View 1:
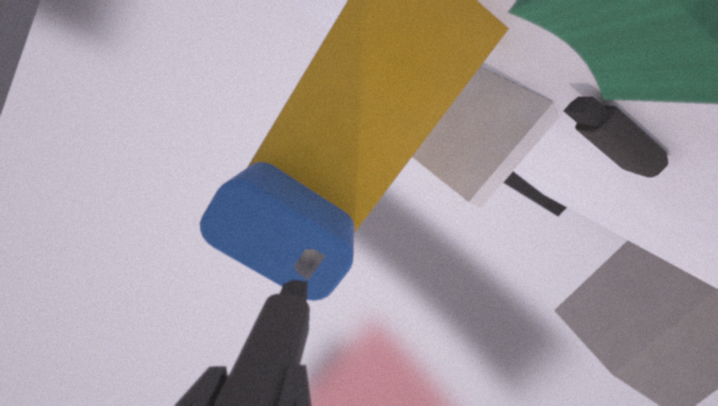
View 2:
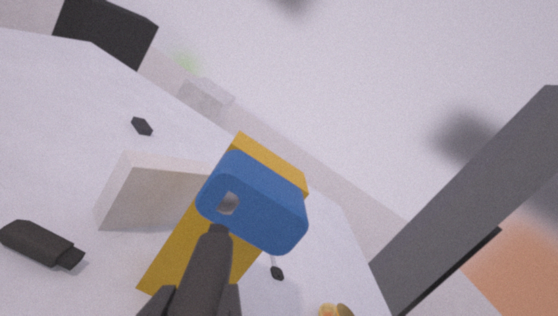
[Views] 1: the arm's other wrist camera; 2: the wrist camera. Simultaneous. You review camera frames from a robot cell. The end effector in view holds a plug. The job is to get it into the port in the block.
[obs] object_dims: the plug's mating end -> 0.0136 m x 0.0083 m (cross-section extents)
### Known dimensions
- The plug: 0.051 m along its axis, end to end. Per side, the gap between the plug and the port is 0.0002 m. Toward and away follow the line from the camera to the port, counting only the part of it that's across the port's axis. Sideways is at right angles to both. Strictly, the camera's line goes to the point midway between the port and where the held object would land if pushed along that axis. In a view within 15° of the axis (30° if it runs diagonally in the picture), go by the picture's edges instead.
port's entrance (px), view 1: (308, 263)
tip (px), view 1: (295, 295)
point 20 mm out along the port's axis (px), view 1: (300, 289)
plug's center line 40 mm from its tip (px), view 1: (255, 404)
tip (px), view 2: (219, 237)
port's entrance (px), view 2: (228, 204)
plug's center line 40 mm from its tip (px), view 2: (198, 312)
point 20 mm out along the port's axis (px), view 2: (221, 225)
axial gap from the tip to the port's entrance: 26.4 mm
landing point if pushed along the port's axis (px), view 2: (230, 207)
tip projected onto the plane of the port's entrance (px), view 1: (306, 259)
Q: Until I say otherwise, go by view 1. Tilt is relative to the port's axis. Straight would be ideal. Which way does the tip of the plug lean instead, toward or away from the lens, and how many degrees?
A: Toward the lens, 4°
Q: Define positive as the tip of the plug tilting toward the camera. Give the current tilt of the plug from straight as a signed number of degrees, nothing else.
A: 4
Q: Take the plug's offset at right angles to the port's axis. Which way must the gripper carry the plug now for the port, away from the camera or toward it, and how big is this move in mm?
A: Away from the camera, 1.7 mm.
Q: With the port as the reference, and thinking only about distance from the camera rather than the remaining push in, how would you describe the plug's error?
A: Closer to the camera than the target
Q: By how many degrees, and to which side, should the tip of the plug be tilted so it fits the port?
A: 2° to the left
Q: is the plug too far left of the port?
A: yes
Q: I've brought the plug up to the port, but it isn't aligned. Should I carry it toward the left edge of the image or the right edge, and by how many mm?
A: The right edge, 1.1 mm
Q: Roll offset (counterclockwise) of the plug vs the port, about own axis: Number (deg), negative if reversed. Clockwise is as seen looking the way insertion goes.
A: +30
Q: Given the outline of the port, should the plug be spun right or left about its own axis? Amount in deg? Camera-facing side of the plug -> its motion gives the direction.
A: right, 30°
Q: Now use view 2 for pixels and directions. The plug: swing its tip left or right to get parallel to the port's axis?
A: right
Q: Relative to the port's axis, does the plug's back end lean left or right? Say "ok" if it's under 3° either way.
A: ok
